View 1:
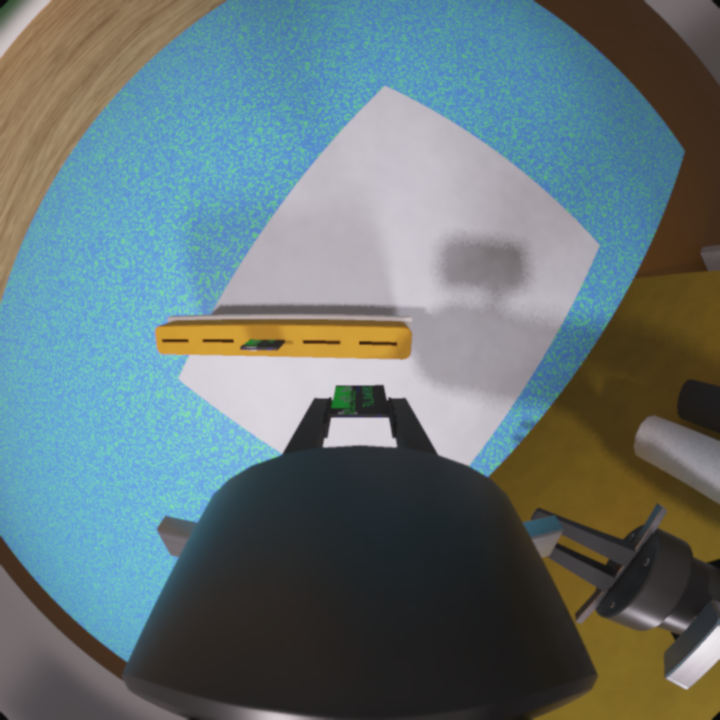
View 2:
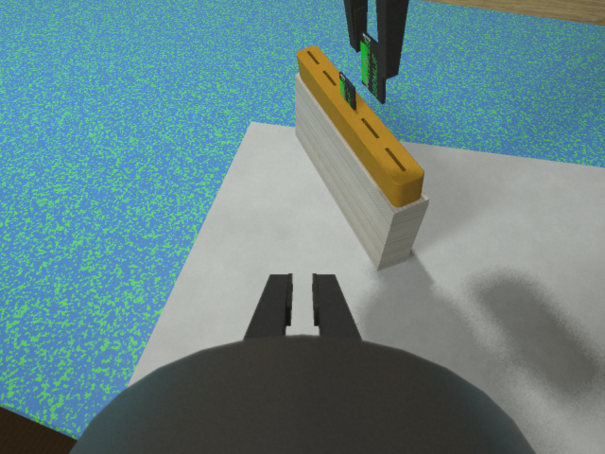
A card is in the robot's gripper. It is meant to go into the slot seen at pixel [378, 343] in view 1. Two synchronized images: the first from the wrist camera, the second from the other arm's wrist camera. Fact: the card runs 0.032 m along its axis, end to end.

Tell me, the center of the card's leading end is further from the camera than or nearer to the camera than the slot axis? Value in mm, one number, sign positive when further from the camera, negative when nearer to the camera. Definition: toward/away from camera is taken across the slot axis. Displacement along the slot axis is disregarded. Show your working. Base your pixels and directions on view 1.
View 1: leading end at (359, 386), slot at (378, 343)
View 2: leading end at (373, 93), slot at (395, 159)
Let g be the gap along the axis, d the offset away from view 1's camera, and s the offset to the right in view 1
s ≈ -12.8 mm
In view 1 it looks 18.6 mm out along the axis: 0.24 g + 0.96 d + 0.13 s = 18.6
In view 2 it looks 37.5 mm out along the axis: 0.71 g - 0.45 d - 0.55 s = 37.5
Solving: g = 48.6 mm, d = 9.0 mm
=> 9.0
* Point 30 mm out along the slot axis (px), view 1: (381, 356)
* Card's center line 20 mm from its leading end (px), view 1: (359, 403)
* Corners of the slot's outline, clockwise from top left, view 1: (359, 340), (397, 341), (397, 345), (359, 344)
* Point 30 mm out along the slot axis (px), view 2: (397, 123)
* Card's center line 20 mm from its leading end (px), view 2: (373, 61)
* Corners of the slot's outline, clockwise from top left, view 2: (384, 148), (387, 147), (406, 170), (402, 171)
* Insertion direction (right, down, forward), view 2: [0.15, 0.57, 0.81]
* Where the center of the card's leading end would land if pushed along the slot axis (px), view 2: (373, 154)
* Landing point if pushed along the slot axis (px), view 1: (359, 358)
